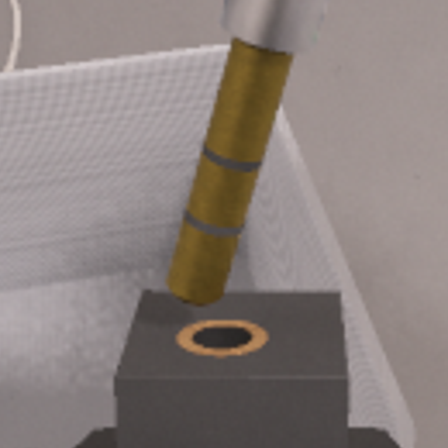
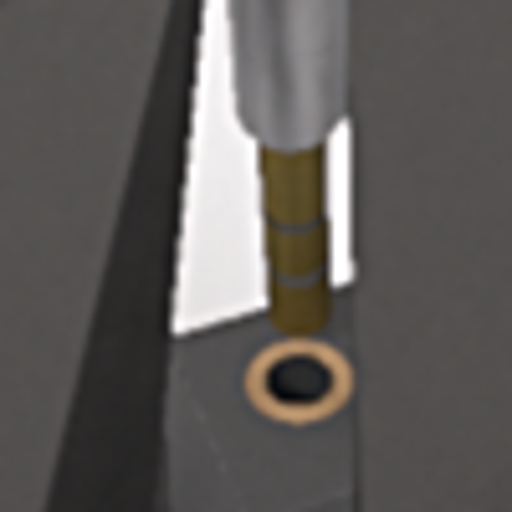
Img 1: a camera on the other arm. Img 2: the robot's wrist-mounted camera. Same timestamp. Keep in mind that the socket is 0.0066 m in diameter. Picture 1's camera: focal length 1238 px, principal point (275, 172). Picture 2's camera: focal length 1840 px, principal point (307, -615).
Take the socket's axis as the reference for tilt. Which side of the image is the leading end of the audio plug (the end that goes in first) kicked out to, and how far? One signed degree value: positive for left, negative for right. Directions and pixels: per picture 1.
15°
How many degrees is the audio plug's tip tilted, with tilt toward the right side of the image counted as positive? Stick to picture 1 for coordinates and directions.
-15°
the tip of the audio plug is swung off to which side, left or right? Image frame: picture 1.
left
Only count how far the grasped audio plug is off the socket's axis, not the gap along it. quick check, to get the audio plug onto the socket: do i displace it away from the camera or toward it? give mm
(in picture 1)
toward the camera, 1.7 mm
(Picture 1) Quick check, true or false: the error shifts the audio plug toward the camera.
False
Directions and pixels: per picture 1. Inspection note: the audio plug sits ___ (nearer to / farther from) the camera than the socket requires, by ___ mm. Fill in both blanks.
Farther from, 1.7 mm
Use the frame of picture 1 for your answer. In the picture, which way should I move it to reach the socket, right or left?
right
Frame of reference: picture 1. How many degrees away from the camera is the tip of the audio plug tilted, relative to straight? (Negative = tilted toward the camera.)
8°
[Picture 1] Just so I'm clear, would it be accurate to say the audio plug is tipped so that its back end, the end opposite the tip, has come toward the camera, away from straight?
Yes
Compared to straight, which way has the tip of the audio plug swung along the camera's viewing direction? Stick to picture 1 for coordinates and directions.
Away from the camera
